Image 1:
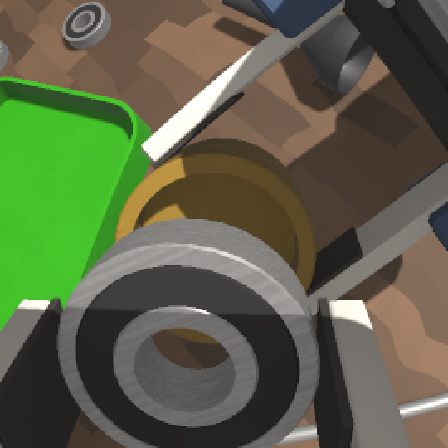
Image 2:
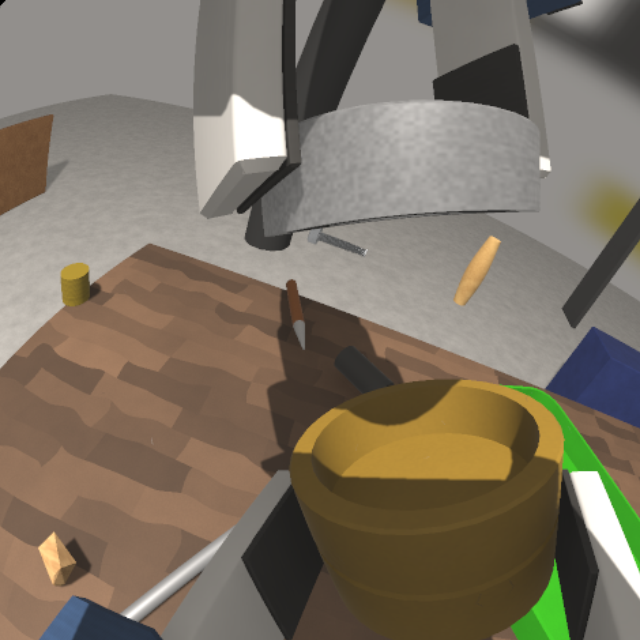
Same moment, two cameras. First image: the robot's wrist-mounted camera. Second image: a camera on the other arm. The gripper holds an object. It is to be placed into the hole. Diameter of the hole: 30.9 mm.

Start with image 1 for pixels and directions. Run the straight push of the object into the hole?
Yes. It's lined up and straight, so guide it straight in.
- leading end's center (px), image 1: x=194, y=332
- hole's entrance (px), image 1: x=213, y=256
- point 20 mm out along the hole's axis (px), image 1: x=200, y=306
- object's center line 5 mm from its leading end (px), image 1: x=188, y=352
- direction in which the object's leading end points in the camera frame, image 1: [-0.04, -0.30, 0.95]
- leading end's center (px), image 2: x=402, y=217
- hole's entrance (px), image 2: x=423, y=433
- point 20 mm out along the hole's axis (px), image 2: x=406, y=282
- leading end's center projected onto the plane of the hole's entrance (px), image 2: x=423, y=433
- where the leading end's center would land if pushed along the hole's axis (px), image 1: x=213, y=256
